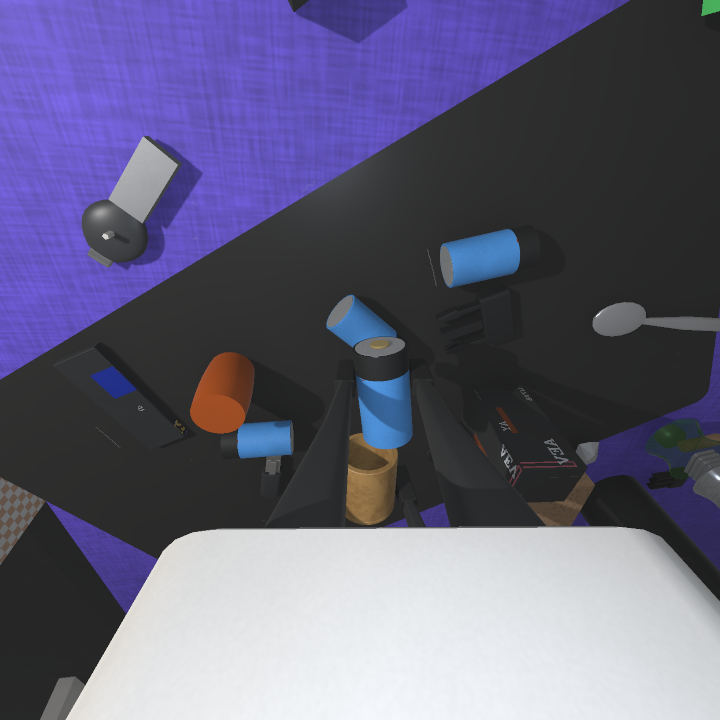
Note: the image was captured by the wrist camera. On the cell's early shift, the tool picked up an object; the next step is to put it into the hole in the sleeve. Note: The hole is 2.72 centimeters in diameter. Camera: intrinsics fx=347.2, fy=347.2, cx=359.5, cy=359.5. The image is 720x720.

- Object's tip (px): (387, 433)
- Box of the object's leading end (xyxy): [363, 419, 412, 449]
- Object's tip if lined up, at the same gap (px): (368, 434)
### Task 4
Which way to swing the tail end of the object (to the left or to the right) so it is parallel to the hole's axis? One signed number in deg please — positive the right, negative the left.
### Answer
7
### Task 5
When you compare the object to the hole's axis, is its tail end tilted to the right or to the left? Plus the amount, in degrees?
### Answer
Left, 7°
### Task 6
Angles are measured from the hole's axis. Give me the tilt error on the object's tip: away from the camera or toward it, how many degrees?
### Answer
Toward the camera, 2°
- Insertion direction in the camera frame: [-0.01, 0.89, 0.45]
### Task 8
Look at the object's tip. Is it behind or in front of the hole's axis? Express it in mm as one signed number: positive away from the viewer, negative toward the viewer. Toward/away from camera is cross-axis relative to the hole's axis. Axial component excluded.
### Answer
1.9
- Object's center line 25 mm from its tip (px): (384, 392)
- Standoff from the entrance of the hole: 11.3 mm
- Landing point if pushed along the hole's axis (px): (386, 450)
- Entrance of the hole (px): (367, 451)
